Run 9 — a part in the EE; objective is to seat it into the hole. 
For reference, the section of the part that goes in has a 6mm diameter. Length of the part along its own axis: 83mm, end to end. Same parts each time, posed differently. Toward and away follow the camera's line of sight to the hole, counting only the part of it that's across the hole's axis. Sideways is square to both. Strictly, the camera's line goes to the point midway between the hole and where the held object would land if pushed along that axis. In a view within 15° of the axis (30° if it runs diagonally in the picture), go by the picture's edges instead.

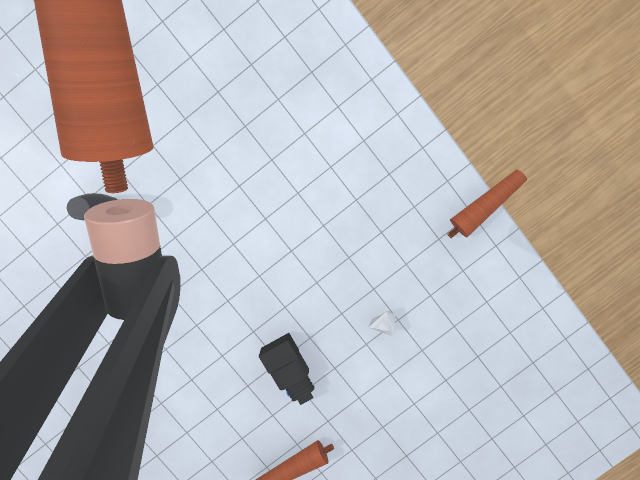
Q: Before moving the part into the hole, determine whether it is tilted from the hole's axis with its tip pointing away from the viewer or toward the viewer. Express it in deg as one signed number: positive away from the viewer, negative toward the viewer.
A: 0
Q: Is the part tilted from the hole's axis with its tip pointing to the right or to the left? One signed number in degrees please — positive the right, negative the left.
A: 0
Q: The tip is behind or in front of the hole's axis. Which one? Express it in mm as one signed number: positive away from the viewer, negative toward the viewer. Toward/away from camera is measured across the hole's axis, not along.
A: 0.4
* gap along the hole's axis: 5.8 mm

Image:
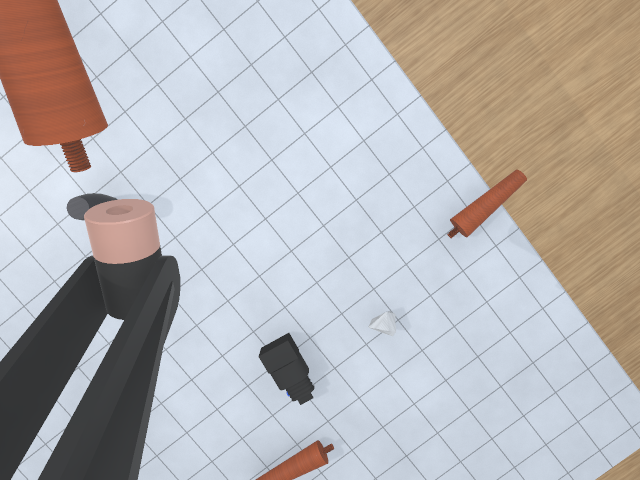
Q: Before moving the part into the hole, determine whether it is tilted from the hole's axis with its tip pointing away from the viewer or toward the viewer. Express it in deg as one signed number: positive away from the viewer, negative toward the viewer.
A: 1
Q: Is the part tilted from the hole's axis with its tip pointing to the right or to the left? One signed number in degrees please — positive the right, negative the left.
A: 7
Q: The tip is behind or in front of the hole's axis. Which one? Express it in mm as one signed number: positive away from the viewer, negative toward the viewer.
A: 19.9
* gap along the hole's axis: 7.3 mm
